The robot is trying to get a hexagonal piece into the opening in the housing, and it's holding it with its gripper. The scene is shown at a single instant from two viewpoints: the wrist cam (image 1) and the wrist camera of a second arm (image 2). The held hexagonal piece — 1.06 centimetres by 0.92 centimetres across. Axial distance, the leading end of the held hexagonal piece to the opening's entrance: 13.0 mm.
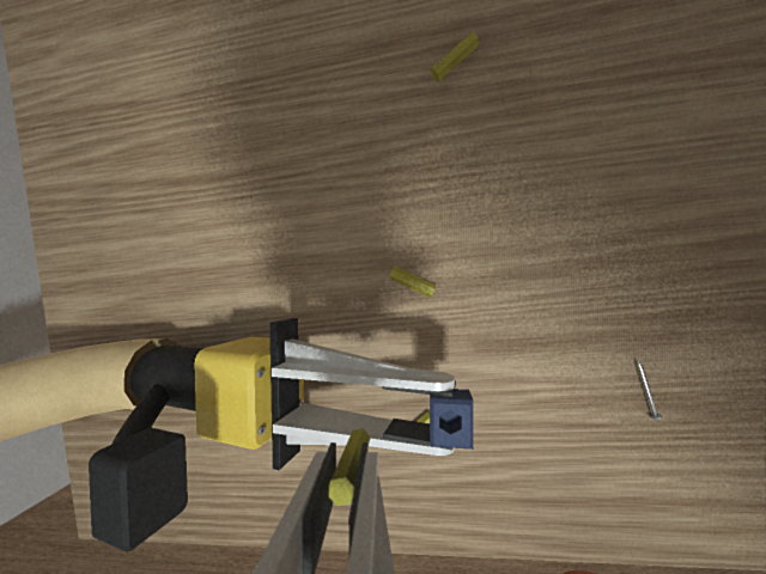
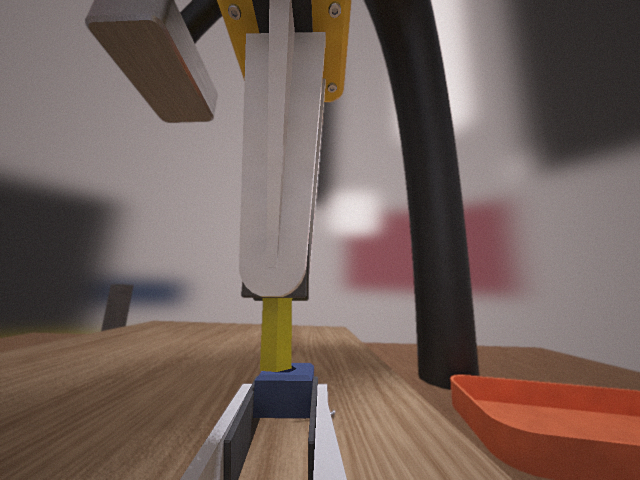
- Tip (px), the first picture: (360, 438)
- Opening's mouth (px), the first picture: (450, 422)
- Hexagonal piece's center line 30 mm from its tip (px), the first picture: (344, 482)
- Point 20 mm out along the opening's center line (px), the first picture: (454, 445)
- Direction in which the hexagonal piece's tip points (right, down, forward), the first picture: [0.11, -0.01, 0.99]
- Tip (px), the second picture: (275, 367)
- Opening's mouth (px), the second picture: (283, 368)
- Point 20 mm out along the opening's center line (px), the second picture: (285, 323)
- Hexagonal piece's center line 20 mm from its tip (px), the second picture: (277, 299)
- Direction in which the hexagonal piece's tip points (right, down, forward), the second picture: [0.01, 0.97, -0.23]
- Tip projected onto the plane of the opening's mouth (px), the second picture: (273, 414)
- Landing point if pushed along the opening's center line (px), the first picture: (365, 425)

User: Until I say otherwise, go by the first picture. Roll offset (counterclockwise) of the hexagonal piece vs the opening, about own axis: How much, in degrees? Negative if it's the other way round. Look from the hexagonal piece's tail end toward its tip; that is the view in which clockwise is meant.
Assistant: -17.0

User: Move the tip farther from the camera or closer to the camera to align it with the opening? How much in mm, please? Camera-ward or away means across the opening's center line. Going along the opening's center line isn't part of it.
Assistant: Closer, 9.4 mm

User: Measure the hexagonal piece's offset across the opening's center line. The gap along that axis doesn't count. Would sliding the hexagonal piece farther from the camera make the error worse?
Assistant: Yes
